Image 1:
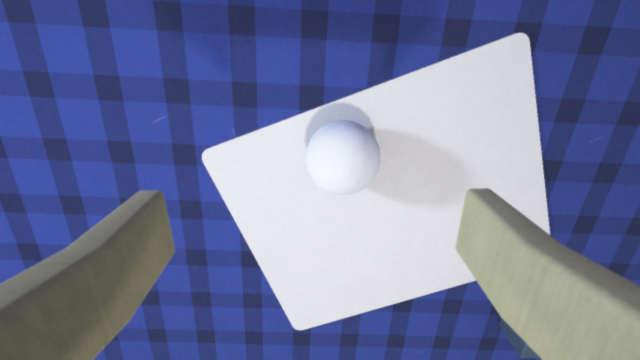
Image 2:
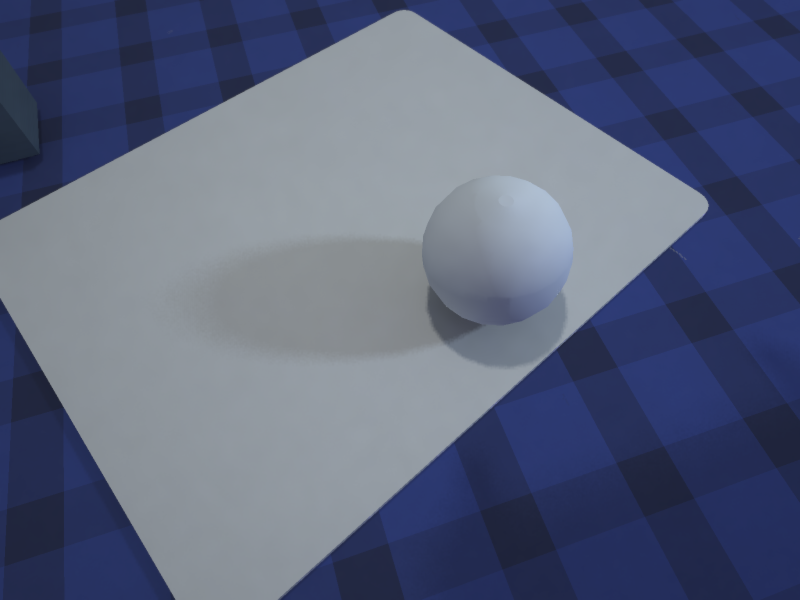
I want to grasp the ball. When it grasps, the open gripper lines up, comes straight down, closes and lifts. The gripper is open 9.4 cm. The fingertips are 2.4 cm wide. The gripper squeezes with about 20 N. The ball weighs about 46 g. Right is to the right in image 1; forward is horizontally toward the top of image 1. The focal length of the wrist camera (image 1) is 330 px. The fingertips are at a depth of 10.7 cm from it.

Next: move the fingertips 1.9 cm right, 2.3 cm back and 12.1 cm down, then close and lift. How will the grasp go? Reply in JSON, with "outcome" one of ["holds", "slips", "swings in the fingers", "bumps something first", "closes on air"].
{"outcome": "holds"}

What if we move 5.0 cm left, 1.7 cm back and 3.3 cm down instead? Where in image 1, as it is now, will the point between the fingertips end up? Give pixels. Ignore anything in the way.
(199, 218)

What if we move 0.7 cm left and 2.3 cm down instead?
(296, 192)

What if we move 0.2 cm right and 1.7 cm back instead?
(323, 265)

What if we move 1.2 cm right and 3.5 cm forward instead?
(359, 114)
